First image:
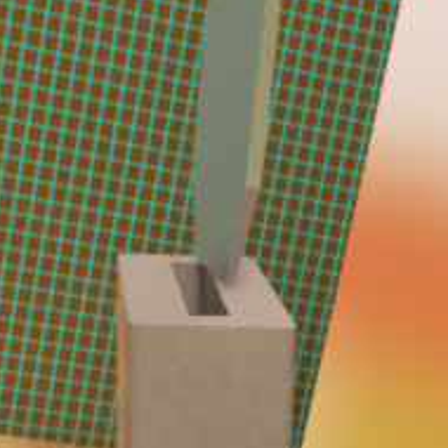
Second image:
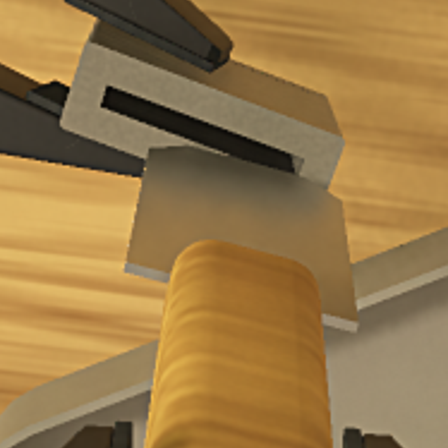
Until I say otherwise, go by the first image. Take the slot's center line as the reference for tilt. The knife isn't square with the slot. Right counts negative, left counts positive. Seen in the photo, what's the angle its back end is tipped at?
-5°

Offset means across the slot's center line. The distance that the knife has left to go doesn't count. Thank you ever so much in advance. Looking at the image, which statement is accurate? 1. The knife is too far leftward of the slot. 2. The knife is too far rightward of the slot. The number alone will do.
2

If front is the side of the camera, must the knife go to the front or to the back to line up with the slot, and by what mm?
To the front, 6.6 mm.

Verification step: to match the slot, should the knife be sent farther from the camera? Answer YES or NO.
NO

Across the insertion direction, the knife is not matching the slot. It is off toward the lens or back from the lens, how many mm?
Back from the lens, 6.6 mm.
